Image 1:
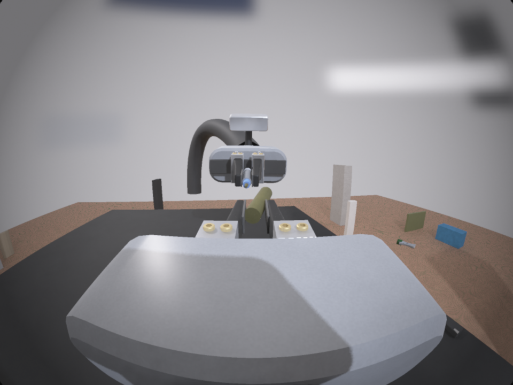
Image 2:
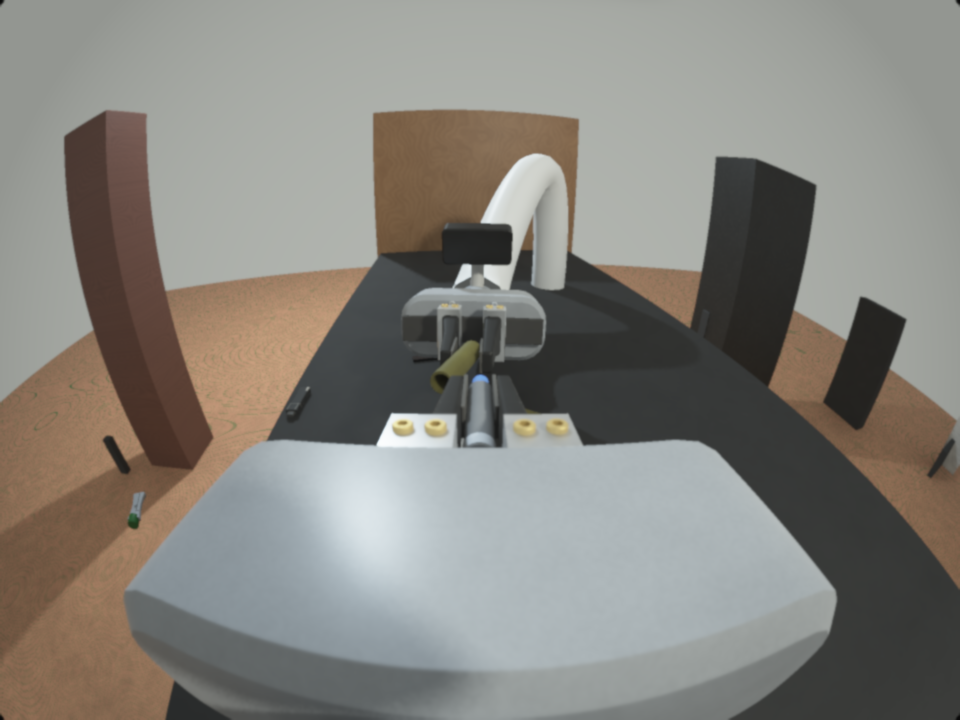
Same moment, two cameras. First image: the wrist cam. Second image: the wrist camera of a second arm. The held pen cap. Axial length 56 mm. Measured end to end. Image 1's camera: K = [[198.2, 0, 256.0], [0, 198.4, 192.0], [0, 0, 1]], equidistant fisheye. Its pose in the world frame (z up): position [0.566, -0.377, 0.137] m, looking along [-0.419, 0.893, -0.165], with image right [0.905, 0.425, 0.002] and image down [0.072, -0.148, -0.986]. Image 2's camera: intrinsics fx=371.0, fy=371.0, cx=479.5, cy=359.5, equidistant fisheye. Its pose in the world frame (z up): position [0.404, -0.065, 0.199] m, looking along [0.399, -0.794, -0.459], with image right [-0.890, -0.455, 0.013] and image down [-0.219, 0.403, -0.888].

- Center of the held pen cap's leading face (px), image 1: (265, 192)
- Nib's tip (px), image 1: (246, 186)
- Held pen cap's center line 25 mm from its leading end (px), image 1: (260, 201)
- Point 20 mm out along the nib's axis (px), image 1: (245, 193)
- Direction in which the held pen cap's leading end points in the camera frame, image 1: [0.22, -0.29, 0.93]
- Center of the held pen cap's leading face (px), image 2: (441, 382)
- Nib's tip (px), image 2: (480, 377)
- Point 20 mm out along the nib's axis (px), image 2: (480, 363)
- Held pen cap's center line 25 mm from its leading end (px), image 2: (457, 366)
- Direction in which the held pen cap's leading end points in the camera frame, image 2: [-0.25, 0.31, -0.91]
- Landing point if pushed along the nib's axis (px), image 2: (440, 386)
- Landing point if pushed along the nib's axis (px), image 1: (265, 191)

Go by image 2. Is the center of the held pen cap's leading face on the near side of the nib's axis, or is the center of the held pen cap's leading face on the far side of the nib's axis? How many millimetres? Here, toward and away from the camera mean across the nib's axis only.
7.7 mm to the far side

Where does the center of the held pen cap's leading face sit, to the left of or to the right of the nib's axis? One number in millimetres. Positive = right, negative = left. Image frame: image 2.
-18.5

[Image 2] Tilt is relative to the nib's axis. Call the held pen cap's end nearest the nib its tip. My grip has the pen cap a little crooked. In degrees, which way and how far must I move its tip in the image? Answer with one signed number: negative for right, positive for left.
-14°

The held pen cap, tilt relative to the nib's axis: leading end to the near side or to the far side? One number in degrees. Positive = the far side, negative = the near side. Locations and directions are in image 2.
3

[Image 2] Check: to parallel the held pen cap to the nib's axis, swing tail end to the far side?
Yes
